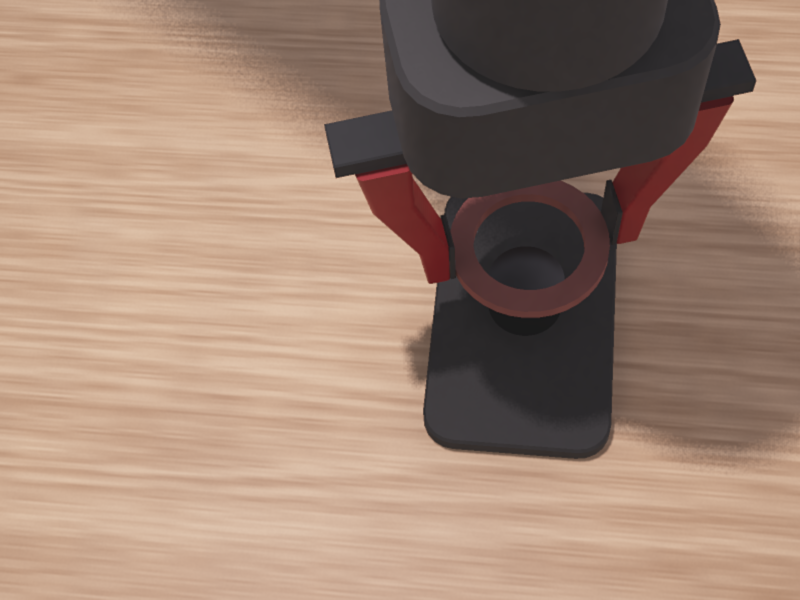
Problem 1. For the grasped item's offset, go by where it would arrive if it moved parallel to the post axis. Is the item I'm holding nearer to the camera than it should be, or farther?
It's farther than it should be.
